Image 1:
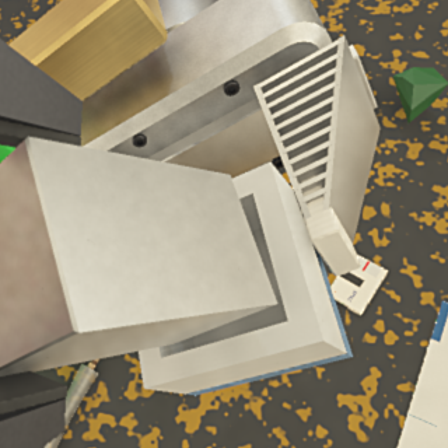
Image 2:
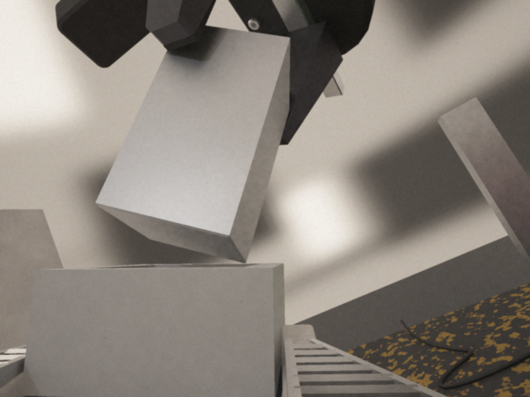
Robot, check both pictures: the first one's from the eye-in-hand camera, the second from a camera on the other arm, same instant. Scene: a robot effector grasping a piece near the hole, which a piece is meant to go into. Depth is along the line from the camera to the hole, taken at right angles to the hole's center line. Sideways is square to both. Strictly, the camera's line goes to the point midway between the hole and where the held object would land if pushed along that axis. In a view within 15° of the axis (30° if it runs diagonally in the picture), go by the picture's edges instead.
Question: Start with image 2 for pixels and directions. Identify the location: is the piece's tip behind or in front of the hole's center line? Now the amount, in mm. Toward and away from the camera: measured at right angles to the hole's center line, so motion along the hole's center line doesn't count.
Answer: 0 mm

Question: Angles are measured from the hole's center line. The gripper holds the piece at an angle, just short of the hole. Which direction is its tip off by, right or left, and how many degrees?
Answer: Left, 17 degrees

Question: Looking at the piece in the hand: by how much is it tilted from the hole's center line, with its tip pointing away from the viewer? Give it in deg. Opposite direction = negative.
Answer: -6

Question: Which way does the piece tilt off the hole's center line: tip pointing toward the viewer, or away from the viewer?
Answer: toward

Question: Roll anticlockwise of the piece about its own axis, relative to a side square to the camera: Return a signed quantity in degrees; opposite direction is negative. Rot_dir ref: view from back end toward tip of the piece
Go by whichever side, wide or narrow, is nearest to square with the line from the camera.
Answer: -21

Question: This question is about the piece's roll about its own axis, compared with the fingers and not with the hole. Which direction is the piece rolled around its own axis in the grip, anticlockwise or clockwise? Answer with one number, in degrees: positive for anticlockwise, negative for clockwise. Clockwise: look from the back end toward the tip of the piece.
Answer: 28

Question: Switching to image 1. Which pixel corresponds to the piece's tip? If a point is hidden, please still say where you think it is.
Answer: [201, 263]

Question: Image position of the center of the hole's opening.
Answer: [206, 275]

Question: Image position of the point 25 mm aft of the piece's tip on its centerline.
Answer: [125, 265]

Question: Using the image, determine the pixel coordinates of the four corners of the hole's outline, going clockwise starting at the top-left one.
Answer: [141, 239], [253, 193], [288, 321], [160, 358]

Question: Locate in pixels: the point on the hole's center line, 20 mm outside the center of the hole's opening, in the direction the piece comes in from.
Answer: [165, 253]

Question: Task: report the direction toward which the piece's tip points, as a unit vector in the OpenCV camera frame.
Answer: [0.68, 0.00, 0.73]

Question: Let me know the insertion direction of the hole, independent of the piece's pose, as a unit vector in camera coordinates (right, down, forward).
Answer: [0.54, 0.27, 0.80]

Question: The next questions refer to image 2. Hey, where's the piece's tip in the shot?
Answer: [181, 238]

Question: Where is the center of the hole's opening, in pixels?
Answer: [189, 265]

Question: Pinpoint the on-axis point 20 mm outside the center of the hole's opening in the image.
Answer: [191, 186]

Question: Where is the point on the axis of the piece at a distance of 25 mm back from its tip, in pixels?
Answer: [212, 152]

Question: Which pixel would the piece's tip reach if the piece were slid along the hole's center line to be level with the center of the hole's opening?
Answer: [180, 265]

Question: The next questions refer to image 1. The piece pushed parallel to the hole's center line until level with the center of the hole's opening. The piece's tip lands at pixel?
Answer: [213, 270]
